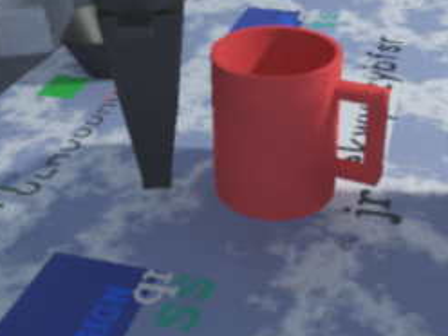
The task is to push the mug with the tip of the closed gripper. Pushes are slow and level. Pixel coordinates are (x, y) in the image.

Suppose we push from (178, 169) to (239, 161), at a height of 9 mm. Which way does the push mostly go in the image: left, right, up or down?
right

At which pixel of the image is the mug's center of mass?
(285, 131)

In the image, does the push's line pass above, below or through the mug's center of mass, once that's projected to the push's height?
Above it

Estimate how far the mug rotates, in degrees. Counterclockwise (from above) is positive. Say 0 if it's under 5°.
-8
